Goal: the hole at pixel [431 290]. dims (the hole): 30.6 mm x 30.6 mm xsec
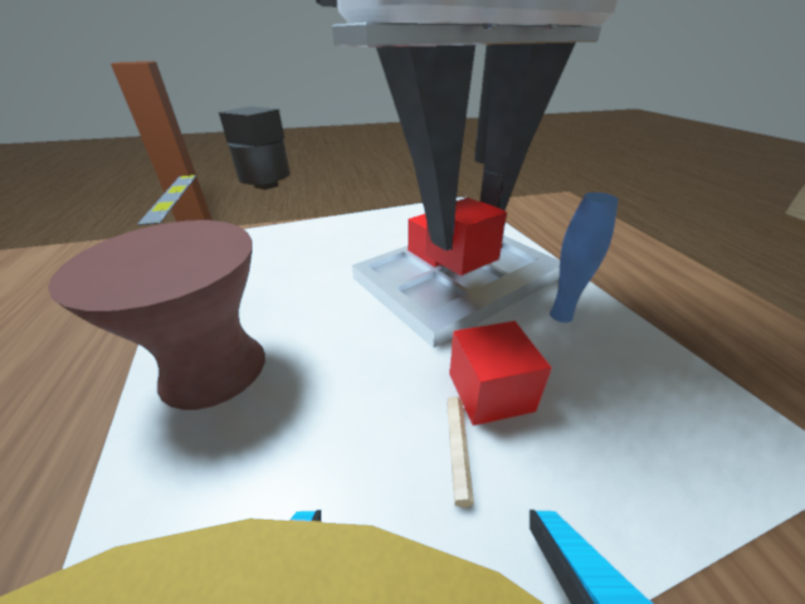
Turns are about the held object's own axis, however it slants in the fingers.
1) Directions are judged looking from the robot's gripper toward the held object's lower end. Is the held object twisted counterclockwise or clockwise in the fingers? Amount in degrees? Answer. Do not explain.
0°
